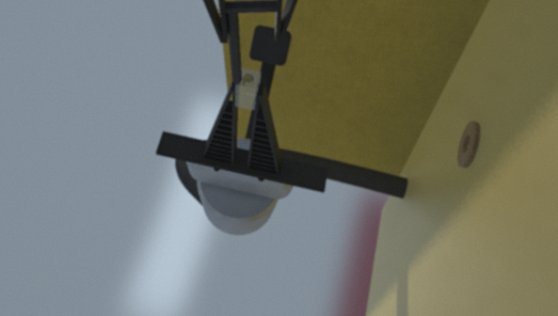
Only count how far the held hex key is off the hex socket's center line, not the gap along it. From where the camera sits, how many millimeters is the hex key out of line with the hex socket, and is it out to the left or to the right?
5 mm, to the left
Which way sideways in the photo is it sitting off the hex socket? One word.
left
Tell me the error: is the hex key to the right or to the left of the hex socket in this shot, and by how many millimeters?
To the left, 5 millimeters
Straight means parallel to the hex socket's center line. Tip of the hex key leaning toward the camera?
Yes
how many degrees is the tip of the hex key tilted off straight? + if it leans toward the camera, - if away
+6.4°
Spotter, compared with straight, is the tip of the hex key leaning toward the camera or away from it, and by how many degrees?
Toward the camera, 6.4°
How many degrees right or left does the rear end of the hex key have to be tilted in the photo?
3.7° right.
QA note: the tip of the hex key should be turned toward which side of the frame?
Left
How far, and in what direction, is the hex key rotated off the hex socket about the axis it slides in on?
13.0 degrees counterclockwise
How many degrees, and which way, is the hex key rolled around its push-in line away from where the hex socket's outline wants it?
13.0° counterclockwise.
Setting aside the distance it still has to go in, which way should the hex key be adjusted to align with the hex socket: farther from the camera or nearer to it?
Farther
